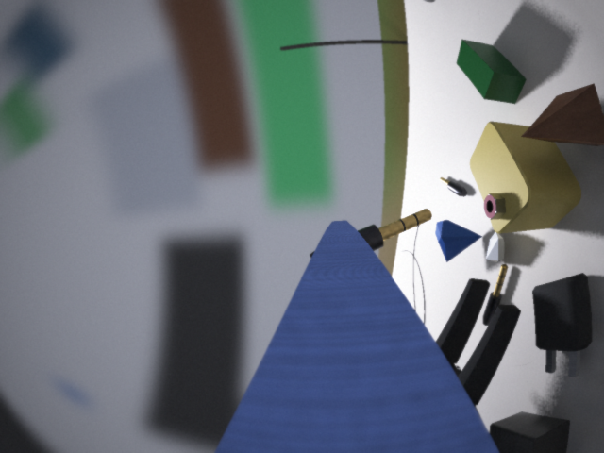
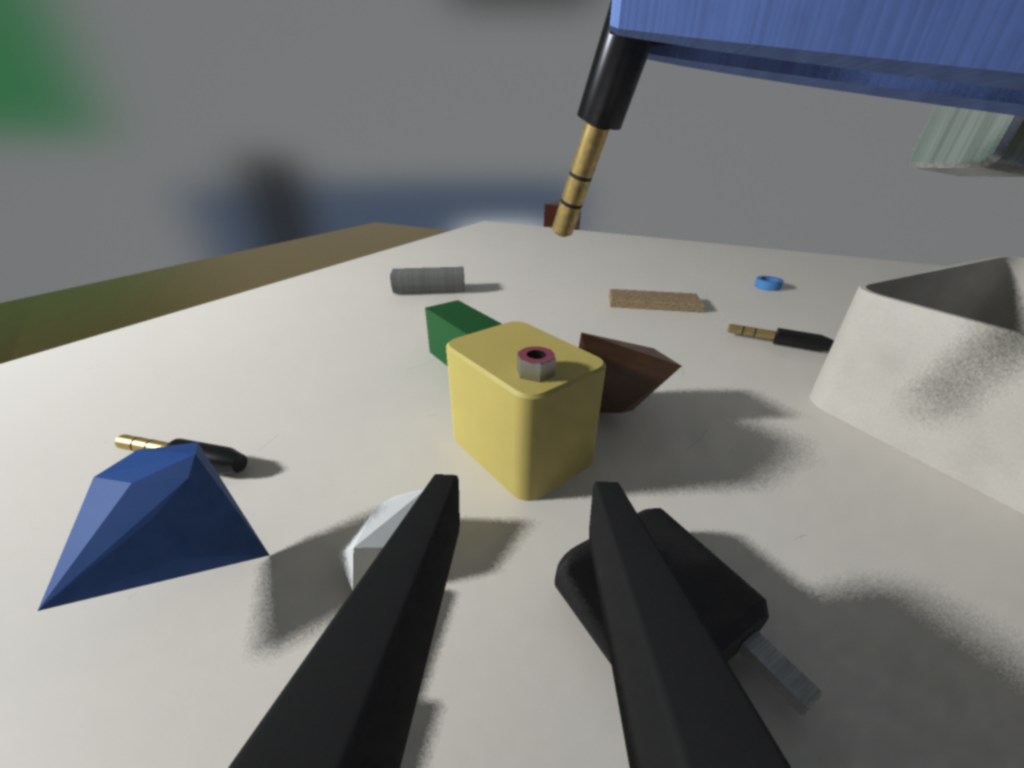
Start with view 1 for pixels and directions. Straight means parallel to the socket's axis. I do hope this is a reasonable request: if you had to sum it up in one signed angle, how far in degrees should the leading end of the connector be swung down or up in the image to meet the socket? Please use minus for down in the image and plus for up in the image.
-17°

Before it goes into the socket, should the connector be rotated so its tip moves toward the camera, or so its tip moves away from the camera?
It should be rotated so its tip moves toward the camera.

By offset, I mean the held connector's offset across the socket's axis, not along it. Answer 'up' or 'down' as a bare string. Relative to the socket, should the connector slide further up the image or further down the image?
up

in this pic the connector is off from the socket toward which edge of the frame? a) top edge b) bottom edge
b

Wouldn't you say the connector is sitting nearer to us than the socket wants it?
Yes
